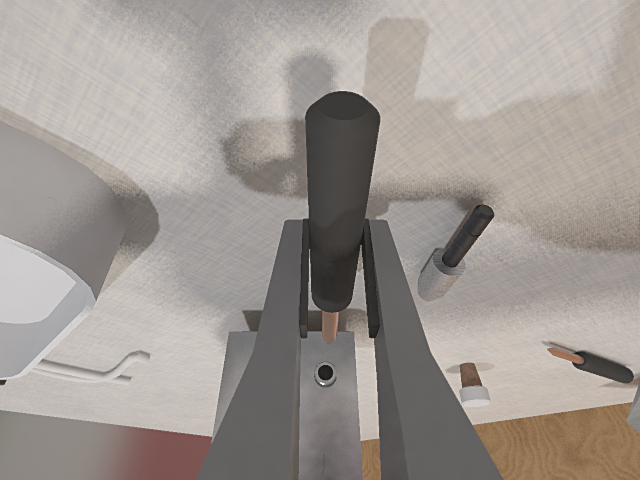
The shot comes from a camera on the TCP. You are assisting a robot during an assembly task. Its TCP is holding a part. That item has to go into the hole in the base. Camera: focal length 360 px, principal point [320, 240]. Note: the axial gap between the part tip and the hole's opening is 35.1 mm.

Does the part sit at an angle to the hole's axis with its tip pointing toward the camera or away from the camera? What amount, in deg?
0°
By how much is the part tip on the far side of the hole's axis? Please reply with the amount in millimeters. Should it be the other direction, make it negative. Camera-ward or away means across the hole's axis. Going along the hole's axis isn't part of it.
0
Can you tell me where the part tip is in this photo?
[328, 343]
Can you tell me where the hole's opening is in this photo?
[325, 372]
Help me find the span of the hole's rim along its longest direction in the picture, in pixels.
16 px
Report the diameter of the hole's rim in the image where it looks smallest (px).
15 px
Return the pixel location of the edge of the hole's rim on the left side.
[317, 372]
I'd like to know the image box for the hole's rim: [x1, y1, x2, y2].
[317, 364, 333, 380]
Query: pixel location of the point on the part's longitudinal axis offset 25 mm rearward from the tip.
[330, 313]
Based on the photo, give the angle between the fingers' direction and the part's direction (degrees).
90°
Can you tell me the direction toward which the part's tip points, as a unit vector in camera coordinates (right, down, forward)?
[0.00, 0.60, 0.80]
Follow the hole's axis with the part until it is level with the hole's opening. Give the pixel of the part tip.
[327, 372]
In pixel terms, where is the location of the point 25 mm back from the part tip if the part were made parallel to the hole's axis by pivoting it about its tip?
[330, 313]
